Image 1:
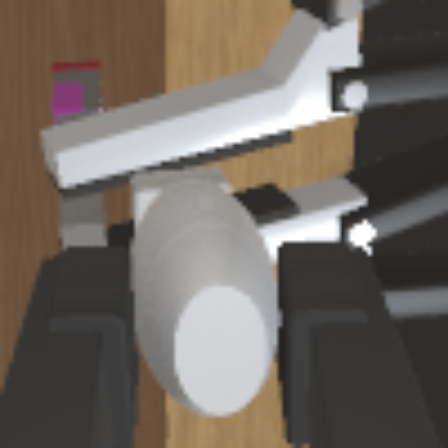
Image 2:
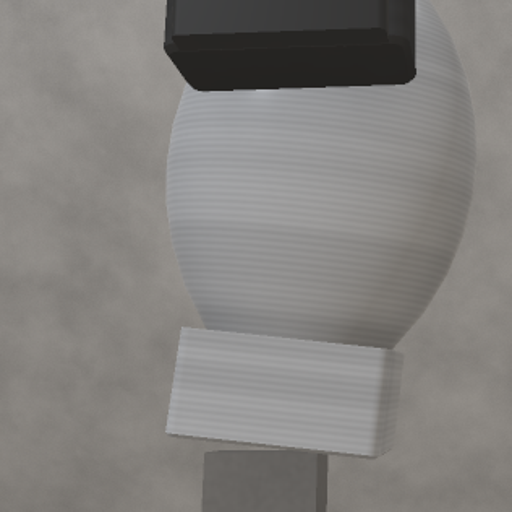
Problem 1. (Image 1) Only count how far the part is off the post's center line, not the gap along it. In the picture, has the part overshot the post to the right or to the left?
It has overshot to the right.
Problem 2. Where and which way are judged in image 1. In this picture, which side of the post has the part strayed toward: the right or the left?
It has strayed toward the right.
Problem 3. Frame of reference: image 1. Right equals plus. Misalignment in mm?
15 mm
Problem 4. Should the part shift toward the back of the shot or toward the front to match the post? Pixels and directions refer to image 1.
Toward the back
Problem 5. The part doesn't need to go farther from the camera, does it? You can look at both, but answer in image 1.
Yes, it does.
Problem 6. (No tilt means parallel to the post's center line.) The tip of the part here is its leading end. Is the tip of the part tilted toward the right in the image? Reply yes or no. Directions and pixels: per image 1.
no
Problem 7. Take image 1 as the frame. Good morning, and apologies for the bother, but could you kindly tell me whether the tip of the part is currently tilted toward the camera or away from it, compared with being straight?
Away
